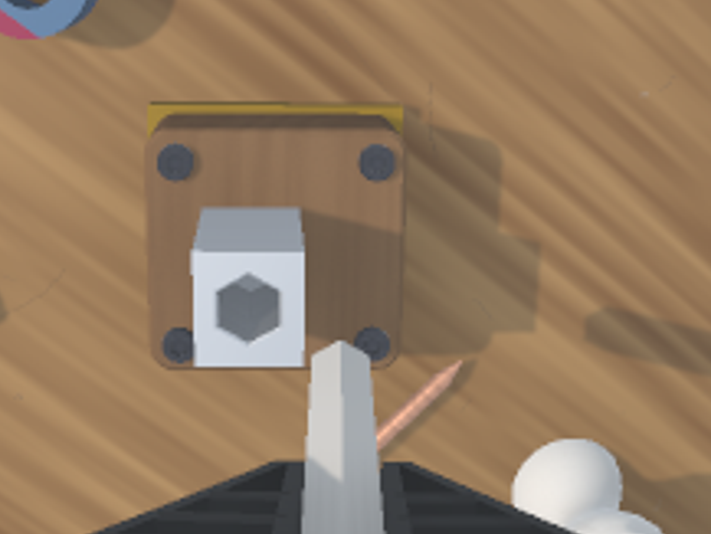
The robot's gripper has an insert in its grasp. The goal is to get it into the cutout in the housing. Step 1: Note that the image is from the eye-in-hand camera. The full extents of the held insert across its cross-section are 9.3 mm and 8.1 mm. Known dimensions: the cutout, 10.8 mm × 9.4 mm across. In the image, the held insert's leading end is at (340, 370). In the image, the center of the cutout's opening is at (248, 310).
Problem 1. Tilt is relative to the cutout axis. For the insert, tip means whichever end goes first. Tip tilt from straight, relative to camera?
1.8° away from the camera.

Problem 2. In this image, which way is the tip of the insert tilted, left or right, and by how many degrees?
Right, 3.6 degrees

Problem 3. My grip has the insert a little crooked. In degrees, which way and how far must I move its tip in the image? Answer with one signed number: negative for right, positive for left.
3.6°

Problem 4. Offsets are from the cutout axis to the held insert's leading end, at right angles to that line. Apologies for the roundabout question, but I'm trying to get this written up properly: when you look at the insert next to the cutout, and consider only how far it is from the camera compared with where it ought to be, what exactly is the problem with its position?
It's too far from the camera

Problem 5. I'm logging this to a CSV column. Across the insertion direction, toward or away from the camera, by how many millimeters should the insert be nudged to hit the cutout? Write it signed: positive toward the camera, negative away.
6.8
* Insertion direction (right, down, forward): [-0.08, -0.24, 0.97]
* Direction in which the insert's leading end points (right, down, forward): [-0.02, -0.22, 0.98]
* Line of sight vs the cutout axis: 18.9 deg
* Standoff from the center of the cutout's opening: 9.8 mm
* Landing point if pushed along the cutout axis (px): (336, 346)
